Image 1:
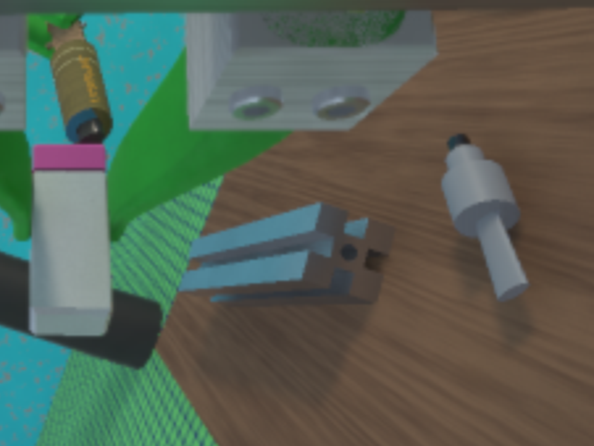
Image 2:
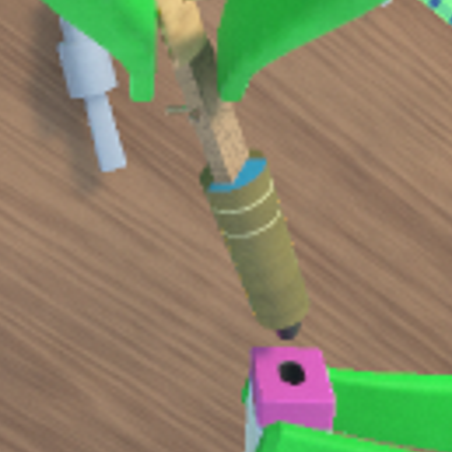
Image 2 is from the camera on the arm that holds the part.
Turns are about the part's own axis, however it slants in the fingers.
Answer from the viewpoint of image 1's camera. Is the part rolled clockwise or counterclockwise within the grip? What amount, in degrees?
27 degrees counterclockwise

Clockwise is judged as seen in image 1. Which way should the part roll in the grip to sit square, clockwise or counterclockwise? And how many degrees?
27 degrees clockwise
